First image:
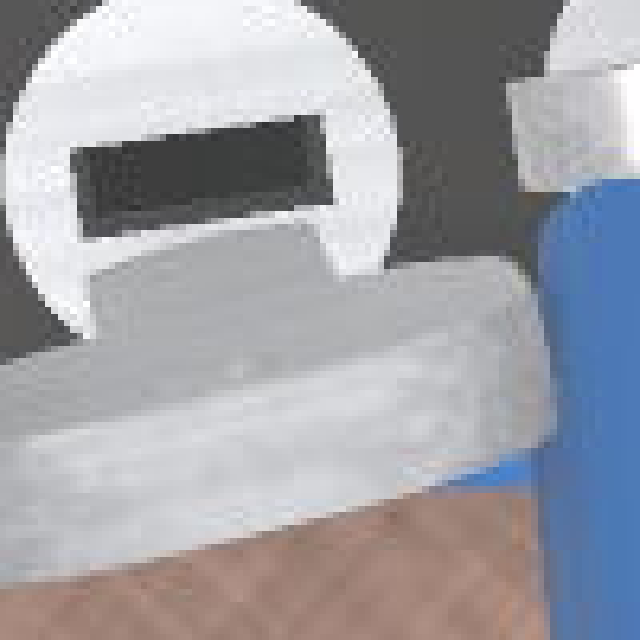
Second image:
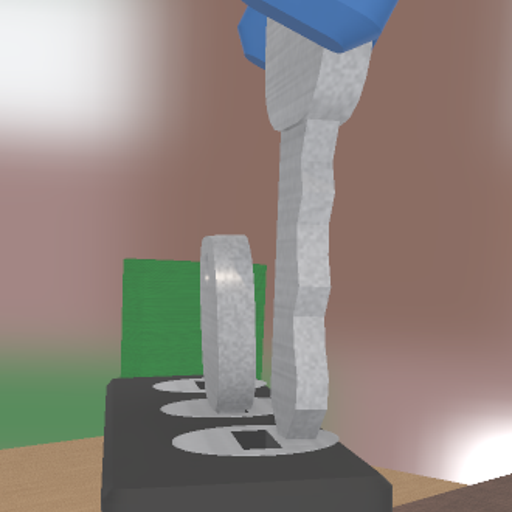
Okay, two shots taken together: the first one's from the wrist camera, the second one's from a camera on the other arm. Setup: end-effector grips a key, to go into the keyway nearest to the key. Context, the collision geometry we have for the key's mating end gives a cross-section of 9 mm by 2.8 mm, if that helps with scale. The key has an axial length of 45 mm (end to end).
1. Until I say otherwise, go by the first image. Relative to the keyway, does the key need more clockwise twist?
Yes.
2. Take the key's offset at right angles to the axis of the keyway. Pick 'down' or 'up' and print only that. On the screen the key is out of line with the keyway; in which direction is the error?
down
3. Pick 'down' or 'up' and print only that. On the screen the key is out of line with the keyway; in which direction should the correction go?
up
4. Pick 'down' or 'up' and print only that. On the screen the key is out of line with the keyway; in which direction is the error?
down
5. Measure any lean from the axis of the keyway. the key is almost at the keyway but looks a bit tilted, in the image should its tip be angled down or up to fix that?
its tip should be angled down.
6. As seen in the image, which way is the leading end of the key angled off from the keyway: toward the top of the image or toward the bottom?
top
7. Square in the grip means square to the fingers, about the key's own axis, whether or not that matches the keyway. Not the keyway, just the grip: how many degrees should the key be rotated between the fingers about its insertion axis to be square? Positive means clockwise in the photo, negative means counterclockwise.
14°
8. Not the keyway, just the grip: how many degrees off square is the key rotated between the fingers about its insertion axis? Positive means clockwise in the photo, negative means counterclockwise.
-14°
